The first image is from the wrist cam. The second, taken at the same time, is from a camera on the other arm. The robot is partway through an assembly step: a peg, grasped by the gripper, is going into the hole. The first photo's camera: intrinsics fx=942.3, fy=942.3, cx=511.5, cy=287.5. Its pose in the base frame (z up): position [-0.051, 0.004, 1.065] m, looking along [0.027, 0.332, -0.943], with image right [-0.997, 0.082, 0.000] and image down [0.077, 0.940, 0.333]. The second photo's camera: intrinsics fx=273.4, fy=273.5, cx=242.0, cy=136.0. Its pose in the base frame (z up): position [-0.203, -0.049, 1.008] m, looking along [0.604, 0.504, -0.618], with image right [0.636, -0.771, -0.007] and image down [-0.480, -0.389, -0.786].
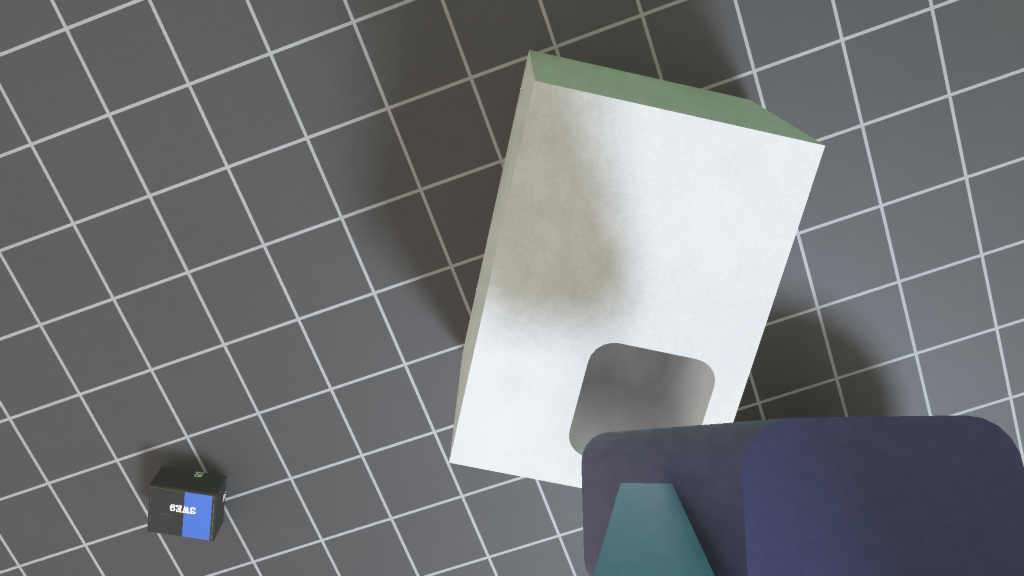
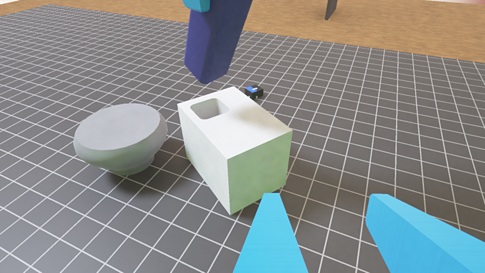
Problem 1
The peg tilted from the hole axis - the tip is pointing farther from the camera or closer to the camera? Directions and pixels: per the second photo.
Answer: farther
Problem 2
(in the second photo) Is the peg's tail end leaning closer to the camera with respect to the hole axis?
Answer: yes
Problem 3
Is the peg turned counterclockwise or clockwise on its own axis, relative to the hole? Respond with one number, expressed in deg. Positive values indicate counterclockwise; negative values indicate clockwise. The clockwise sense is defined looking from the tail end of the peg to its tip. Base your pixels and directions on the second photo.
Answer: 12
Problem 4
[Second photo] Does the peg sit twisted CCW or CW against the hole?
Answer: It sits twisted 12° CCW.
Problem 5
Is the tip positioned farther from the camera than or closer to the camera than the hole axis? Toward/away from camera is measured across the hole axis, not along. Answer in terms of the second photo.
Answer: farther
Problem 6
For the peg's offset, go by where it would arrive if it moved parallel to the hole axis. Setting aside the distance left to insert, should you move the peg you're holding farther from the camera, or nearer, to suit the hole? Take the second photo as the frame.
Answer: Nearer
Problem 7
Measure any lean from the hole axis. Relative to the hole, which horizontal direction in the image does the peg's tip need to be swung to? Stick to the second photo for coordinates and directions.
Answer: Right
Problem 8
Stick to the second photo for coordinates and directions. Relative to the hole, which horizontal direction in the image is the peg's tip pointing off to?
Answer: Left
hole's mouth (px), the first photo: (641, 409)
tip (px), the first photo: (658, 509)
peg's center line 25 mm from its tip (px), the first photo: (700, 519)
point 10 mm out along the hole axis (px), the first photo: (647, 431)
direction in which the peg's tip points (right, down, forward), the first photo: [-0.10, 0.17, 0.98]
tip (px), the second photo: (206, 66)
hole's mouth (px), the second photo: (209, 108)
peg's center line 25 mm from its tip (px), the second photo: (211, 42)
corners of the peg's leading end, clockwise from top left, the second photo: (180, 60), (209, 47), (230, 71), (203, 86)
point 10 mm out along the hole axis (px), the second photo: (208, 97)
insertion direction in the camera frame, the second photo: [0.01, 0.79, 0.62]
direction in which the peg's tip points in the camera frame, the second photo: [-0.27, 0.43, 0.86]
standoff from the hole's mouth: 36 mm
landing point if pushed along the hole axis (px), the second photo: (210, 106)
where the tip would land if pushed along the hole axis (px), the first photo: (633, 414)
